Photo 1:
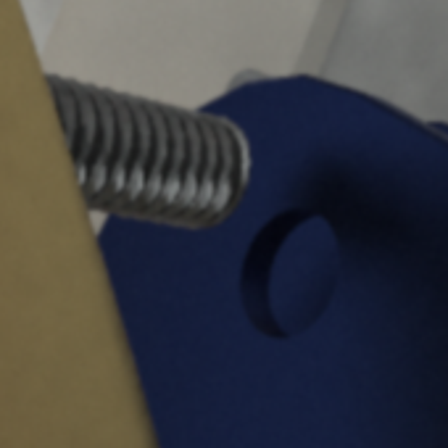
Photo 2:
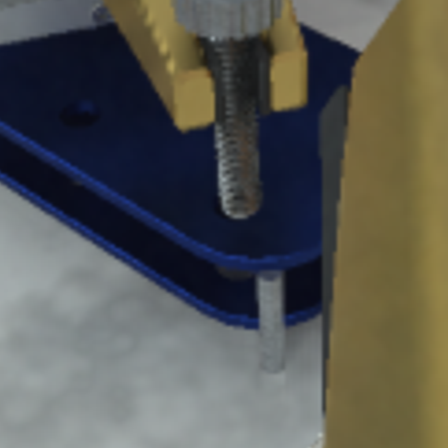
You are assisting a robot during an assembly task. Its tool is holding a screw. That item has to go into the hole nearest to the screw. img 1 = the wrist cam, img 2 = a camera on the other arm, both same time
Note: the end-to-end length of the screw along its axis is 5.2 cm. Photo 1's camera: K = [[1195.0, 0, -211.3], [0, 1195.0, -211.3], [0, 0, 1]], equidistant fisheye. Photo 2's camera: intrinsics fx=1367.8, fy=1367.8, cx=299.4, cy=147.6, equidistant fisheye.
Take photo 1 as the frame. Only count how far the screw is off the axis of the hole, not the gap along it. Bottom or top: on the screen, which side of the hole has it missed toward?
top
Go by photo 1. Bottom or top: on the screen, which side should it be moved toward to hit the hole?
bottom
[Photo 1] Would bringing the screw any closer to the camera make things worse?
No
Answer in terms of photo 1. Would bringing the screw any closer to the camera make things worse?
No
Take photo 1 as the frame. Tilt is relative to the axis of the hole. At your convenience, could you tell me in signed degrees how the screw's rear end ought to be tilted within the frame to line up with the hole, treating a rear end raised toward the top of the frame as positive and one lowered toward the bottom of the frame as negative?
+2°
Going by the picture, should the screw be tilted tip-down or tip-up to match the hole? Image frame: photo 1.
tip-down
